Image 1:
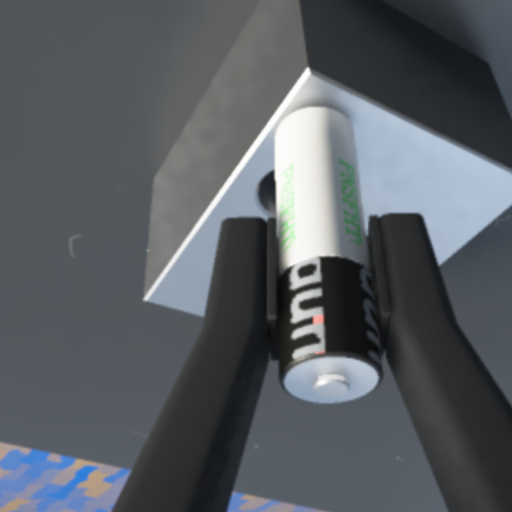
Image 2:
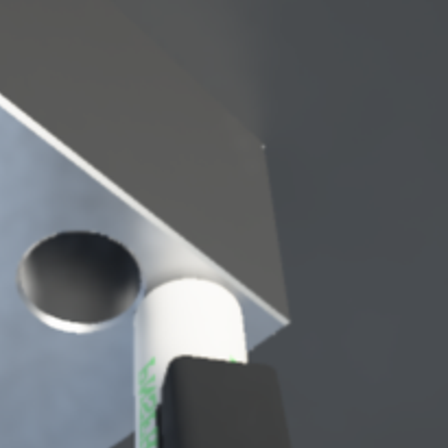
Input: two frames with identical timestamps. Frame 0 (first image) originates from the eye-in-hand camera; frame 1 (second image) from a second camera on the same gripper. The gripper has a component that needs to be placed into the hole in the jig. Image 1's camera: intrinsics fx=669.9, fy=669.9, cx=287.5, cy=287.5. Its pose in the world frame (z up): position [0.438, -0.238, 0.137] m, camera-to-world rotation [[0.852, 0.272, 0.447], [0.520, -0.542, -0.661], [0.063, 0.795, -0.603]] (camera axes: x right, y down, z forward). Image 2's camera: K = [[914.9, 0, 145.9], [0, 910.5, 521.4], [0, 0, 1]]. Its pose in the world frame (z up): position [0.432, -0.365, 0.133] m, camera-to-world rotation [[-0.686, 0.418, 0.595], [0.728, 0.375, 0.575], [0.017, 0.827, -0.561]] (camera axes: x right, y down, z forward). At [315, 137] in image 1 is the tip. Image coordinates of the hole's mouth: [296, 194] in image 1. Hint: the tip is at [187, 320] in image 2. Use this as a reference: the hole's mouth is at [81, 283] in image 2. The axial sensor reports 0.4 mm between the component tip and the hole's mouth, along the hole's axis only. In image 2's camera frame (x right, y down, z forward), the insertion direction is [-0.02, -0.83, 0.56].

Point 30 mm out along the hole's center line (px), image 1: [308, 318]
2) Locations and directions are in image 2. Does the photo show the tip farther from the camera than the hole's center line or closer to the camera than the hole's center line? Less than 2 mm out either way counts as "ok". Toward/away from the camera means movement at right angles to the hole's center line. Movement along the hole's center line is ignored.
Farther
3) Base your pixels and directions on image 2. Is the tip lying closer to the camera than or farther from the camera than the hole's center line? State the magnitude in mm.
Farther, 6.2 mm
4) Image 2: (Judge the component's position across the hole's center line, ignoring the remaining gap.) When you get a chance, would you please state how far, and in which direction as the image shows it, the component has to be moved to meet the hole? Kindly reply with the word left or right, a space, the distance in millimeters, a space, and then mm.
left 13.8 mm
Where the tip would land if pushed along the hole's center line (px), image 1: [315, 136]
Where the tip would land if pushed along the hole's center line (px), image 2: [187, 318]
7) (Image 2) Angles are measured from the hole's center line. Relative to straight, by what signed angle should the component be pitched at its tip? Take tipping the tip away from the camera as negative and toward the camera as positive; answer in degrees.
+3°
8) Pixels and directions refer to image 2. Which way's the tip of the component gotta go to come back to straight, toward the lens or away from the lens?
Toward
